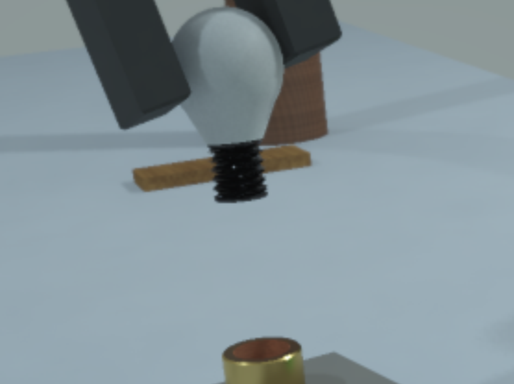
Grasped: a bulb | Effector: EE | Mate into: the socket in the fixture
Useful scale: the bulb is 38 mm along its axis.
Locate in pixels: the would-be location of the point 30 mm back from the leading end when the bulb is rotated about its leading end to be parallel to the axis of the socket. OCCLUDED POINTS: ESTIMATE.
[223, 50]
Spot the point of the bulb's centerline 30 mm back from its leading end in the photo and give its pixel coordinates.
[223, 50]
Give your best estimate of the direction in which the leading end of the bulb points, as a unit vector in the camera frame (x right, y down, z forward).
[0.10, 0.94, 0.34]
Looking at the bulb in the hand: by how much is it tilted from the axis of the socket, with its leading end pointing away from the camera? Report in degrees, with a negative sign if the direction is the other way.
-5
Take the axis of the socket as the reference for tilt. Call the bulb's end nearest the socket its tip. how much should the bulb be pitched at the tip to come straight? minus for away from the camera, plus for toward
-5°
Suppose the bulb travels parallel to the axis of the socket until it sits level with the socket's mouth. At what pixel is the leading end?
[259, 348]
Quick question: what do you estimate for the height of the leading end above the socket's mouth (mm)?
34 mm
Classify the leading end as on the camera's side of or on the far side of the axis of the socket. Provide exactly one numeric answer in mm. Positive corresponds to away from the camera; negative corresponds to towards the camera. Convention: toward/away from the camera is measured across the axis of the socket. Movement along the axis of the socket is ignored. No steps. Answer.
+1
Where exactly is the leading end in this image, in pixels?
[241, 198]
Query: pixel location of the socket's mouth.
[261, 349]
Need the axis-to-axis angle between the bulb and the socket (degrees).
5°
